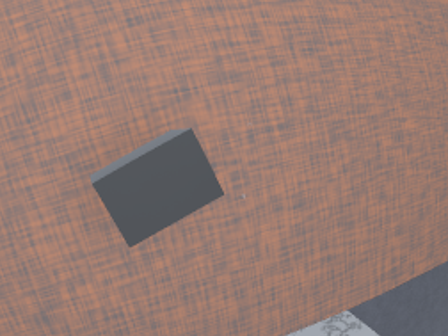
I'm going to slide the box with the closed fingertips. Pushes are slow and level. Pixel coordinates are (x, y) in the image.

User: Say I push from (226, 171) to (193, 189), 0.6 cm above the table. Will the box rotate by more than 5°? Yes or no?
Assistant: Yes
